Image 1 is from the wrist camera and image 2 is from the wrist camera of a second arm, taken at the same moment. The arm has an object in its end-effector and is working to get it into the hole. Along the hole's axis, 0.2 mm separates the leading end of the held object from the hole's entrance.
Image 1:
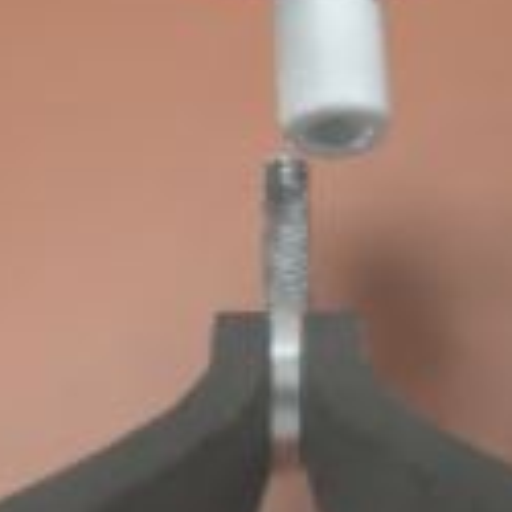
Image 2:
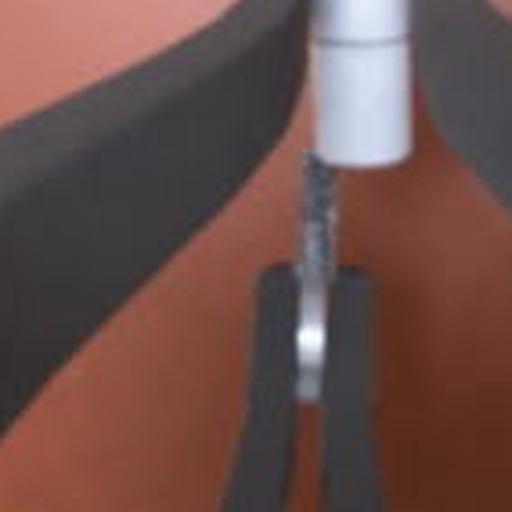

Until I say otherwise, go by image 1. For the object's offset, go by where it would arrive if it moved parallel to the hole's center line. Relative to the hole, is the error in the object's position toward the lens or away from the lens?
Away from the lens

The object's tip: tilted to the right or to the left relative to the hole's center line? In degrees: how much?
3 degrees right

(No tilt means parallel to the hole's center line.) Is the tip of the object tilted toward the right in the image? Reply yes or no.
yes

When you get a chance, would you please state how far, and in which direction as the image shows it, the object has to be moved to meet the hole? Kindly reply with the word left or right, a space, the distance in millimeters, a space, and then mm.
right 4.4 mm

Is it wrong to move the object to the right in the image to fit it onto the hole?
No
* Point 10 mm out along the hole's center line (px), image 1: [344, 242]
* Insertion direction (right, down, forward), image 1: [-0.07, -0.91, 0.41]
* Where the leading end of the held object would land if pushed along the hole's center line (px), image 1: [285, 162]
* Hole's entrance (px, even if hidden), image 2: [362, 154]
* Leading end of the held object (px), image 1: [285, 165]
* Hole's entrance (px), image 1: [336, 134]
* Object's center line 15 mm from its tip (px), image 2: [315, 288]
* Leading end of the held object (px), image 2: [320, 144]
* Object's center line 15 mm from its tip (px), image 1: [287, 328]
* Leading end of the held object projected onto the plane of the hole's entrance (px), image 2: [320, 142]
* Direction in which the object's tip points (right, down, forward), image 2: [0.04, -0.99, -0.15]
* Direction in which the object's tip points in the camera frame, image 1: [-0.03, -0.91, 0.40]

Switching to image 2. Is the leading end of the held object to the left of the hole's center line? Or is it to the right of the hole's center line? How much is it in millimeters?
4.2 mm left

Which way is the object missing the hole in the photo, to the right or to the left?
It's missing it to the left.

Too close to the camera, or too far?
Too far.

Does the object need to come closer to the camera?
Yes.

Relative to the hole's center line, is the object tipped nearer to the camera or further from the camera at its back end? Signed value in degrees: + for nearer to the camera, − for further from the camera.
-1
